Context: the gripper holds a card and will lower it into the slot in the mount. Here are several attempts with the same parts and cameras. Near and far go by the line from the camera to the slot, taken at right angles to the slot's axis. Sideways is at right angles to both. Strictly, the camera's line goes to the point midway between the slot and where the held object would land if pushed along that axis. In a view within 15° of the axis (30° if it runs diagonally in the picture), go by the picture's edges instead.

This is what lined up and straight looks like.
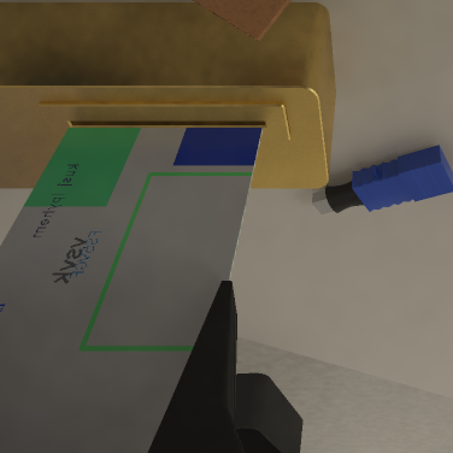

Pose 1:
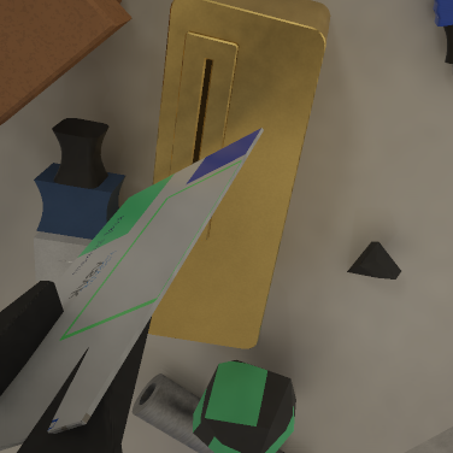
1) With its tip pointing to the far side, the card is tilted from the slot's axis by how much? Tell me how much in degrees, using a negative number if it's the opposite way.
-11

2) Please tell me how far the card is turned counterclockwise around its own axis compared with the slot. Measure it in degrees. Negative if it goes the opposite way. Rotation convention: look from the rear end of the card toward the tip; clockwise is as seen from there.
-44

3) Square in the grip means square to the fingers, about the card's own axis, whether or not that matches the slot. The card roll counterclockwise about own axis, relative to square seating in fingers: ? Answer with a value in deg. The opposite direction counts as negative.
31
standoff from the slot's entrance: 5 mm

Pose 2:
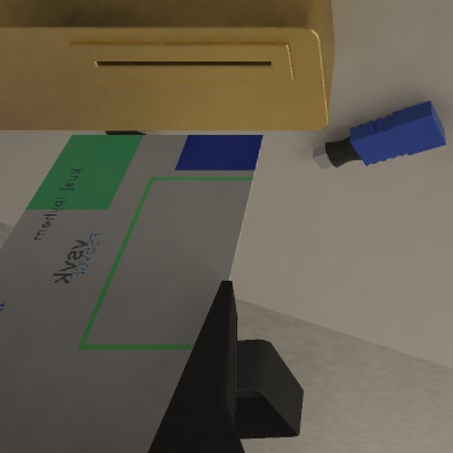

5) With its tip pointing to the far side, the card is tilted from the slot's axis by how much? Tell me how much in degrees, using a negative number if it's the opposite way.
3

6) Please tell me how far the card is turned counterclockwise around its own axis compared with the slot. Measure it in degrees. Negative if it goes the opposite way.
0

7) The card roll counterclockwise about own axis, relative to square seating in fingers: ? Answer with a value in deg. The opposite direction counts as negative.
0
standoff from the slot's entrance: 28 mm

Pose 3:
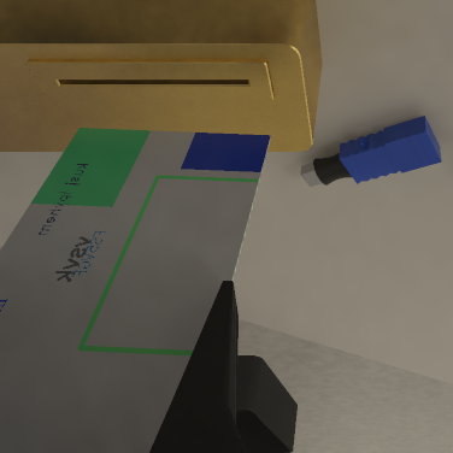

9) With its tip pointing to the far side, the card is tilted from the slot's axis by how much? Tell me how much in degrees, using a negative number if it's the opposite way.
0

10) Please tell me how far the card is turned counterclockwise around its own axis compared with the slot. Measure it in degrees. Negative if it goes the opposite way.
-1

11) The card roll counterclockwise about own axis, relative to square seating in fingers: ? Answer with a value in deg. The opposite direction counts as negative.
-1
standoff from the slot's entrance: 13 mm

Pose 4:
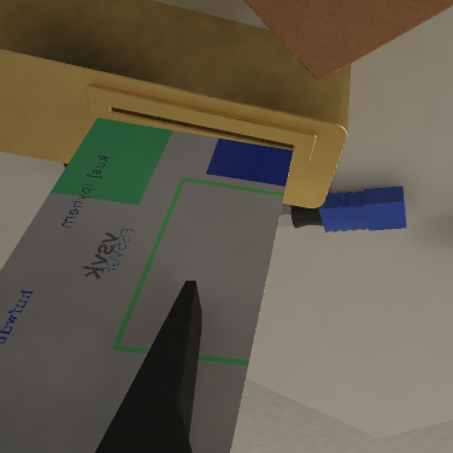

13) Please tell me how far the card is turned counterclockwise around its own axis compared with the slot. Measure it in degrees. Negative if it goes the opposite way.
5

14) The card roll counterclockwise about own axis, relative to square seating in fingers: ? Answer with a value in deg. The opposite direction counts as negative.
-12
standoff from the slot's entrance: 11 mm

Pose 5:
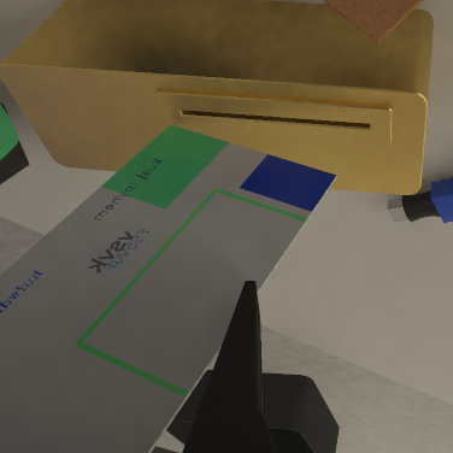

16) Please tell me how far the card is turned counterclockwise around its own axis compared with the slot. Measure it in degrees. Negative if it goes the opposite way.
0

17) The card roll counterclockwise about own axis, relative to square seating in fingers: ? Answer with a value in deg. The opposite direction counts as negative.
-1
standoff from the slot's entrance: 9 mm

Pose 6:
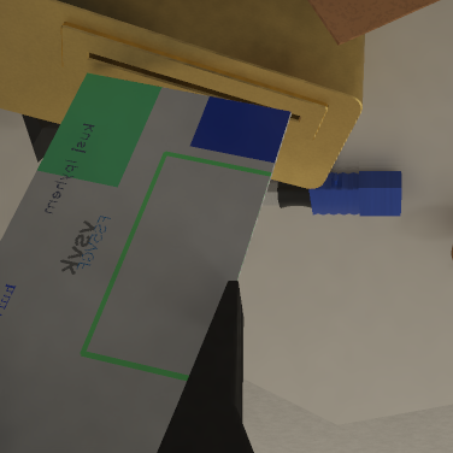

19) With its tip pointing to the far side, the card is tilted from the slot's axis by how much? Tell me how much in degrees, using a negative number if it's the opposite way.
-22

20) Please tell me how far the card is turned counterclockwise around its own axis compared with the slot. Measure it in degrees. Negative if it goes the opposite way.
21

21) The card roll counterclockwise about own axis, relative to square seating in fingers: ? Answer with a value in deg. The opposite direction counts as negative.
0
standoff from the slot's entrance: 6 mm

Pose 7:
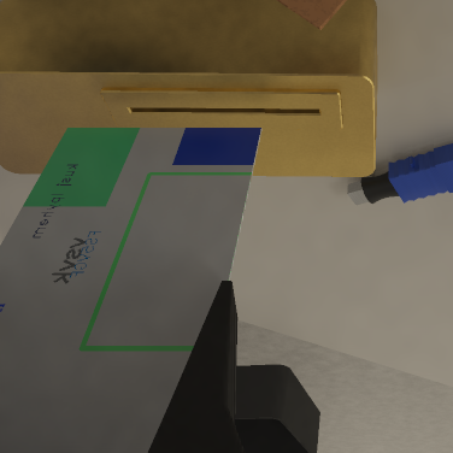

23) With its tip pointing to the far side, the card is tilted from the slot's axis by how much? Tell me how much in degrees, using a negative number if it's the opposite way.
0

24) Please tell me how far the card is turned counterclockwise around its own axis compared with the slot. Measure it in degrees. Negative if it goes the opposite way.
0

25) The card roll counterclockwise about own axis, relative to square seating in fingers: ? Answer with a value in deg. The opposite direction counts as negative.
0
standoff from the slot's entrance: 7 mm
